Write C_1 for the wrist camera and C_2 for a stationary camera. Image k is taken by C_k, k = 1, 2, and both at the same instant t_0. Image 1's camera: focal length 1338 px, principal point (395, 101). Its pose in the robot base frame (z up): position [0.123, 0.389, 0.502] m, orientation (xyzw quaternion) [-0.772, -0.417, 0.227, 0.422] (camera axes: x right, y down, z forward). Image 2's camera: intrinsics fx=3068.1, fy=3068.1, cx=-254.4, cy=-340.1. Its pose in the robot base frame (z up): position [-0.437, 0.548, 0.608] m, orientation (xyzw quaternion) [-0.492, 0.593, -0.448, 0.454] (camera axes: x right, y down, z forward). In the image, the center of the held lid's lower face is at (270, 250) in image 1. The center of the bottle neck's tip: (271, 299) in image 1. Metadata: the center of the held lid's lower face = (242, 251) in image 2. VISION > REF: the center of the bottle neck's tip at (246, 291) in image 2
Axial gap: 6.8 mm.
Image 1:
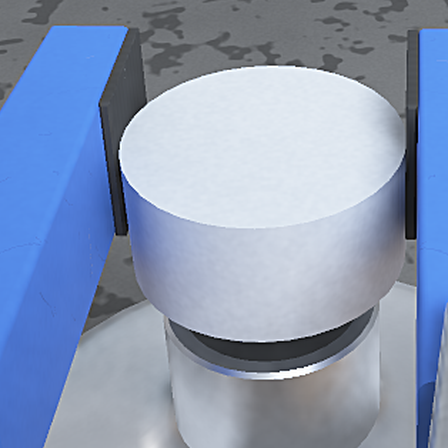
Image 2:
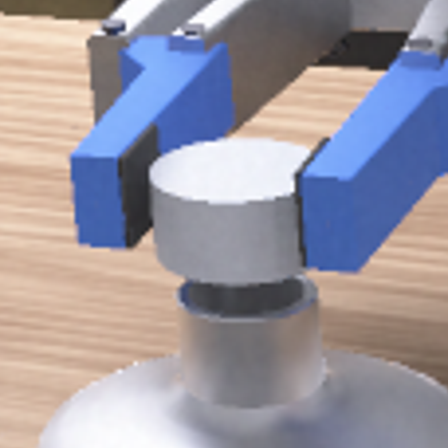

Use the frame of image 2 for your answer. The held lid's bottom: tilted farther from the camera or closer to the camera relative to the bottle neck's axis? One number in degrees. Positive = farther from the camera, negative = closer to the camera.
0.0

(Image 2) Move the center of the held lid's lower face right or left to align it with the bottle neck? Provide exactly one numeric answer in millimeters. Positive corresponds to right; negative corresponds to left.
0

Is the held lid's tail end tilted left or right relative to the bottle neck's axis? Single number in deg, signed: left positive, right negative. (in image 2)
0.0
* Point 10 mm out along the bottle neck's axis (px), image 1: (266, 225)
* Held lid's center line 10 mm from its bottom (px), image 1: (265, 172)
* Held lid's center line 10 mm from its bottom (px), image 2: (238, 193)
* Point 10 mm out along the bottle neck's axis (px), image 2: (242, 233)
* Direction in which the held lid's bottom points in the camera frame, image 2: [0.10, 0.98, 0.19]
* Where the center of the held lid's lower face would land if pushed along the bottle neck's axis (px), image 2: (245, 290)
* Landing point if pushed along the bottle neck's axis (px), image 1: (273, 300)
